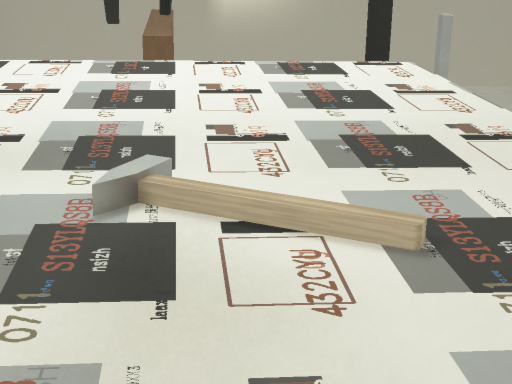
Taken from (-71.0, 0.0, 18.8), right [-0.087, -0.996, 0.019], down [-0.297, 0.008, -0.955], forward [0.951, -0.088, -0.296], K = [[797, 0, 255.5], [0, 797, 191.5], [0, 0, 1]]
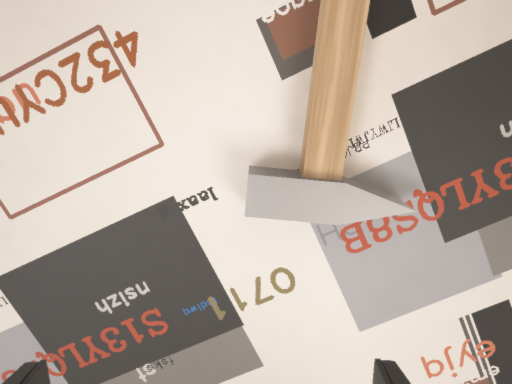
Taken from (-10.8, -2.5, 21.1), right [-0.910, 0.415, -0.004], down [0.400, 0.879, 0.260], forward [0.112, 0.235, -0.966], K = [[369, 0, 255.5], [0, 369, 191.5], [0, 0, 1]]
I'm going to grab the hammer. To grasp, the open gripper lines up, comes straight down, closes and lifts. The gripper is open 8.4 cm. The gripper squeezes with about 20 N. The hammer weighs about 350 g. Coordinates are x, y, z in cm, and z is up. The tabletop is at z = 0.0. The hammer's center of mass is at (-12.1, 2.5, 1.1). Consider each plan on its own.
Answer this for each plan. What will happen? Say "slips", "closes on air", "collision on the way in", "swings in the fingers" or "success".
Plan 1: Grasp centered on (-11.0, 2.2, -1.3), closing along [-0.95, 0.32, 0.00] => collision on the way in
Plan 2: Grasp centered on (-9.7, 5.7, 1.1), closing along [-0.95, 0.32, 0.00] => closes on air
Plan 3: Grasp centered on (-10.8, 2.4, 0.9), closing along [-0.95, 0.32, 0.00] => success
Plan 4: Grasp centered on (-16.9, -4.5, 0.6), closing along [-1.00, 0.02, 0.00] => swings in the fingers
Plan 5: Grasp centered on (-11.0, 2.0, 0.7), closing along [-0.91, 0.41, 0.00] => success
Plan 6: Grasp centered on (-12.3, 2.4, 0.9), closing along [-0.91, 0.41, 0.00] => success
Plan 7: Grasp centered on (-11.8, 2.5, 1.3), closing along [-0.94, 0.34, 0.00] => success
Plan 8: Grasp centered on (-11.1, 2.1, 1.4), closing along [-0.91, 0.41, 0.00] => success
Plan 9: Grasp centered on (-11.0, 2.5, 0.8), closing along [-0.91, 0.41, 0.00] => success
